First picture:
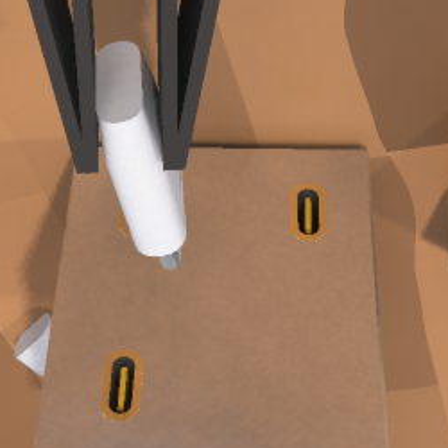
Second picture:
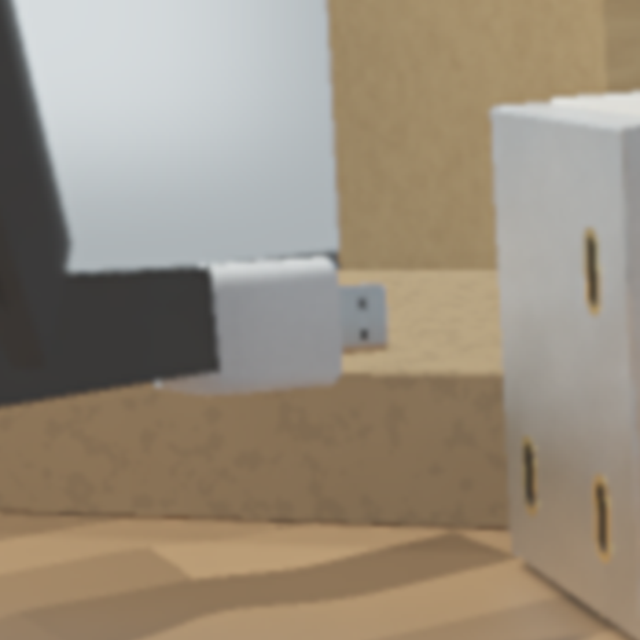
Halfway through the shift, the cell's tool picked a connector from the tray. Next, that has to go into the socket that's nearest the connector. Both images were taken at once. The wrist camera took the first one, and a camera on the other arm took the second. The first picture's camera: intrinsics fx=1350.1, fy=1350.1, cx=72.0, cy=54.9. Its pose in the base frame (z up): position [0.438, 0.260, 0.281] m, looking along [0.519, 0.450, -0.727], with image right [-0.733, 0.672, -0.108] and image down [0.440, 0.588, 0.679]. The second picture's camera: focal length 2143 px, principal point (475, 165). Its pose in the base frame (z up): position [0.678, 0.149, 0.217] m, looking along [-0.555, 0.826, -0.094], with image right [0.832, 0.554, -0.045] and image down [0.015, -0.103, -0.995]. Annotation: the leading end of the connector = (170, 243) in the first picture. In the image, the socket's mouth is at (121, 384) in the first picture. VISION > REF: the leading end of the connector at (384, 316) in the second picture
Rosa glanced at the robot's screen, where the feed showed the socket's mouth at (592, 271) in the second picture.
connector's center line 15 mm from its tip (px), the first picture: (145, 164)
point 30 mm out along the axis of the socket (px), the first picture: (103, 239)
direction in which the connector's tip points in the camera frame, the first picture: [0.24, 0.70, 0.68]
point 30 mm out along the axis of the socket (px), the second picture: (354, 294)
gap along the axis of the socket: 24.4 mm
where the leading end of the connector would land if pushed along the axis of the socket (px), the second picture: (571, 298)
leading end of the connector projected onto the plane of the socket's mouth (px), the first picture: (178, 359)
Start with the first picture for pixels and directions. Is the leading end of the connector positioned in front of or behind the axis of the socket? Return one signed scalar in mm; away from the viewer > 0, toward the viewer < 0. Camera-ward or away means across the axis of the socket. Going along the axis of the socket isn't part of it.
3.2
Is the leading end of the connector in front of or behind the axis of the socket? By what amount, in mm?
3.2 mm behind
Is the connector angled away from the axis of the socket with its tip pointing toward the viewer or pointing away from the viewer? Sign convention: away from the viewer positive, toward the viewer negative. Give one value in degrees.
1
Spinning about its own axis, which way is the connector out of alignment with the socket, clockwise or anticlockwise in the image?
It's out anticlockwise.
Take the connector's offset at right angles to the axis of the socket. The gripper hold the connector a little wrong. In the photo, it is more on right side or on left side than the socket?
Right side
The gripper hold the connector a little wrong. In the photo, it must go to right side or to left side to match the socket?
Left side
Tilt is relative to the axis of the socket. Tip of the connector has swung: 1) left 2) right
2
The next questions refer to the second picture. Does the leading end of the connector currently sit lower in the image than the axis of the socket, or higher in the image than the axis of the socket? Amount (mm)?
3.1 mm lower
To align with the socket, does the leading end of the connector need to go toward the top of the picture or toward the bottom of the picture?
up
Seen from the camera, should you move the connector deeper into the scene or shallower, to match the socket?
Shallower
